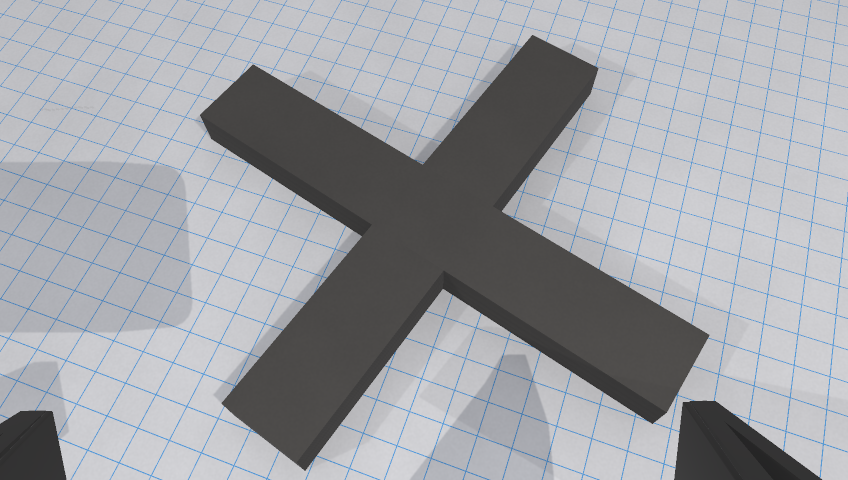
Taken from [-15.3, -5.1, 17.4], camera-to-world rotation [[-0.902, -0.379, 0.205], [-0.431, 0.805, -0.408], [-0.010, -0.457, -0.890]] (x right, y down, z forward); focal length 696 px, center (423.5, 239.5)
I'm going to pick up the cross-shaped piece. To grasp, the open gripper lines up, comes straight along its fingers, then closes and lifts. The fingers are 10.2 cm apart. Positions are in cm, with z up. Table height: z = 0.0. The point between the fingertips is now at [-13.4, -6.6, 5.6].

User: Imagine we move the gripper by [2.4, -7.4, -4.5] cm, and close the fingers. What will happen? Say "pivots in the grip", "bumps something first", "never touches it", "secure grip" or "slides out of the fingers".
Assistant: slides out of the fingers

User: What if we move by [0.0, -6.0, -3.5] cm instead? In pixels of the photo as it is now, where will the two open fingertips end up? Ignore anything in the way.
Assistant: [285, 252] and [701, 246]

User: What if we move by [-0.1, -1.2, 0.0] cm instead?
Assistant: [111, 393] and [703, 384]

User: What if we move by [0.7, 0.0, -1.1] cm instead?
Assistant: [61, 447] and [623, 439]

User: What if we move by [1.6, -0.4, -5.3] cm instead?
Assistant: [125, 448] and [549, 442]
